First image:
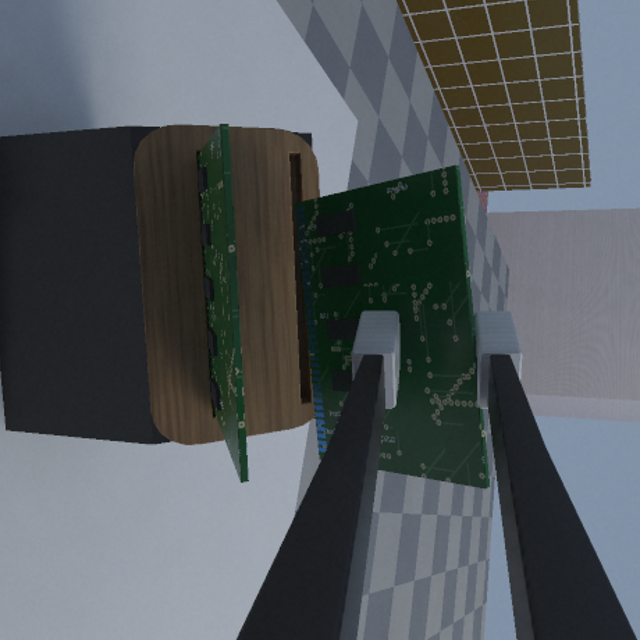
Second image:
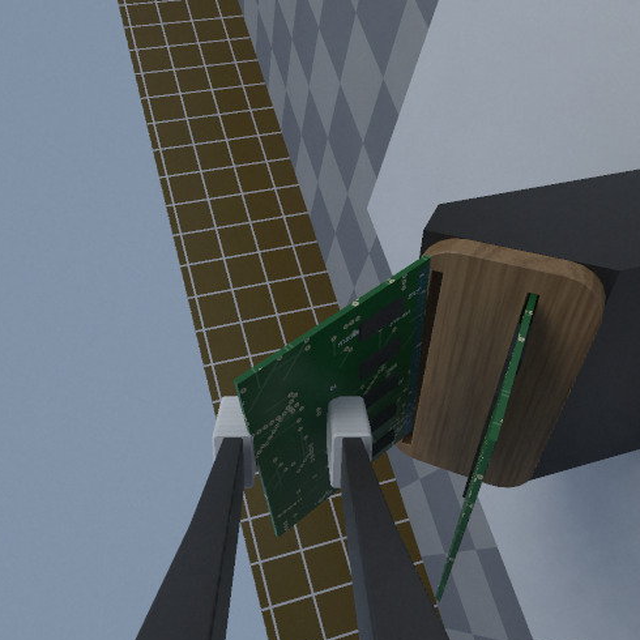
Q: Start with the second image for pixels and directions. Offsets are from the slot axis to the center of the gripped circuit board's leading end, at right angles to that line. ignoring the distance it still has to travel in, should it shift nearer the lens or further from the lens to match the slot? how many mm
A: further from the lens, 13.6 mm
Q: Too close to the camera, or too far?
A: Too close.
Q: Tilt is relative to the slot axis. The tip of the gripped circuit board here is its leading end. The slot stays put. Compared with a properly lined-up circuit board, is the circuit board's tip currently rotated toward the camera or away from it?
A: The tip is rotated 12° toward the camera.
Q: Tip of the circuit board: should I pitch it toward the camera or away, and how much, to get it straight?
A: Away, 12°
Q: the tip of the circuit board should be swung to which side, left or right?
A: left
